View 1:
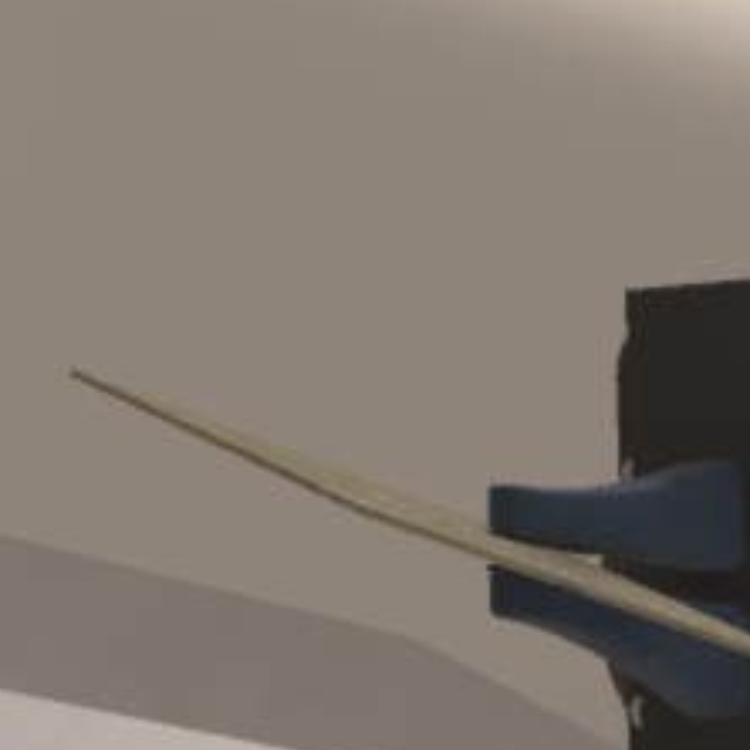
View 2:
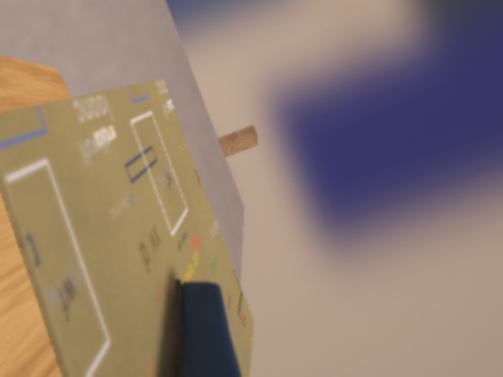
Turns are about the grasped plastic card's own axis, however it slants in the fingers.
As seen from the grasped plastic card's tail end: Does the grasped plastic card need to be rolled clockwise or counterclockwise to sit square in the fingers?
clockwise
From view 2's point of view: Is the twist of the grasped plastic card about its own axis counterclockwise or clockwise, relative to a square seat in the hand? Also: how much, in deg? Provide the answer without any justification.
21° counterclockwise
